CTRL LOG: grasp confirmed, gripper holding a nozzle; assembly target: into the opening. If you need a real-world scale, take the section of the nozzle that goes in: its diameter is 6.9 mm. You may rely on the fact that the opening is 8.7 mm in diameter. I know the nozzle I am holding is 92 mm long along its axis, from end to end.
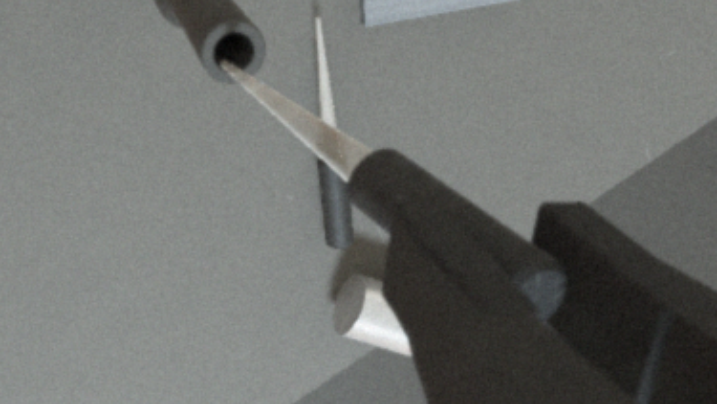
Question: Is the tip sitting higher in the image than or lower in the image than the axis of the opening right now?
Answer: lower

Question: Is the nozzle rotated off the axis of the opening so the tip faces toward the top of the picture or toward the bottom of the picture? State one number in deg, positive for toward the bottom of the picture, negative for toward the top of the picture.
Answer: -6

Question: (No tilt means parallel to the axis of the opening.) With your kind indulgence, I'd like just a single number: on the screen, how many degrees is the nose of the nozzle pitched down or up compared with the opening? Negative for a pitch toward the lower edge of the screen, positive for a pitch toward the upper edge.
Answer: +6°

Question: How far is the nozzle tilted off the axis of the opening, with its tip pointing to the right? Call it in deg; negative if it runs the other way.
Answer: -18

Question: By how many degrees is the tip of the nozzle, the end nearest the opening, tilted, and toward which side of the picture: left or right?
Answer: 18° to the left
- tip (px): (223, 63)
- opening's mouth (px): (233, 52)
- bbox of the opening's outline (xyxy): [213, 32, 254, 73]
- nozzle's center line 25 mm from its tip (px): (283, 108)
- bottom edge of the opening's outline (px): (232, 73)
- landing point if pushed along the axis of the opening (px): (222, 61)
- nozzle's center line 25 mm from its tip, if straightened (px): (244, 97)
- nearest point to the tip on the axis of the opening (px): (234, 54)
